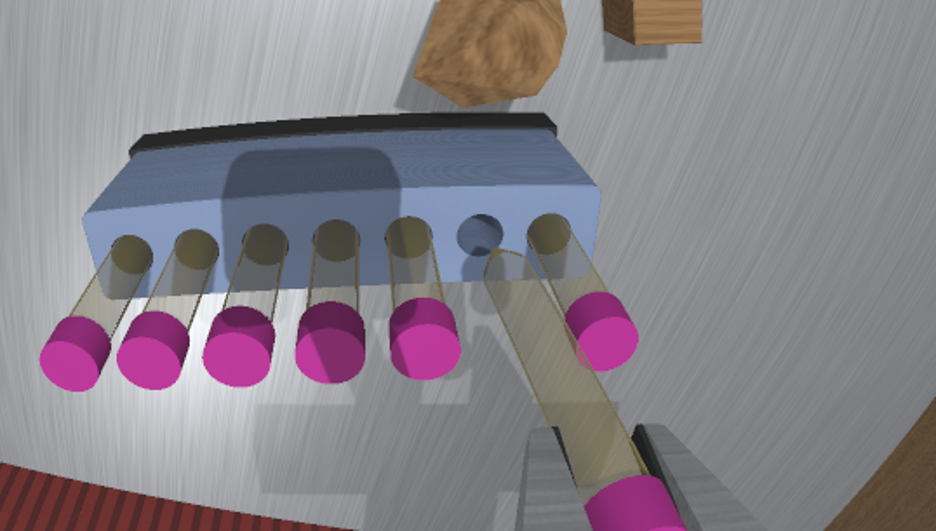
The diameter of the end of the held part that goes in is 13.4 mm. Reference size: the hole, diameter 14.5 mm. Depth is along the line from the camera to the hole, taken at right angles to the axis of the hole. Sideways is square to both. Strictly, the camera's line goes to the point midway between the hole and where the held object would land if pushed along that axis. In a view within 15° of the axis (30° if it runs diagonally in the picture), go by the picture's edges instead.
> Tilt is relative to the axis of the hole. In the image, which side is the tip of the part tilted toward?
Left

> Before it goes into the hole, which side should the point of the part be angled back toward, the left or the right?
It should be angled back toward the right.

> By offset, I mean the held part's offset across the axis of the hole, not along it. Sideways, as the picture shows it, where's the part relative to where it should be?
Too far right

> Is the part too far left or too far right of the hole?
right

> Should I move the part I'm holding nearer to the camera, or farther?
I should move it farther.

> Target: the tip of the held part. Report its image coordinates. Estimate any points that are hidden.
[496, 252]

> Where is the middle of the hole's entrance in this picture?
[480, 235]

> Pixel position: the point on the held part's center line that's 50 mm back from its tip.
[553, 361]

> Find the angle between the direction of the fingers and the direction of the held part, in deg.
4.7 deg

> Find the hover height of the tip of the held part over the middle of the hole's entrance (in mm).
16.4 mm

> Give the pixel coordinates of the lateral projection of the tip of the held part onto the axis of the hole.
[489, 262]

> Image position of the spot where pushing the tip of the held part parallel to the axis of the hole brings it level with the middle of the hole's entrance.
[486, 226]
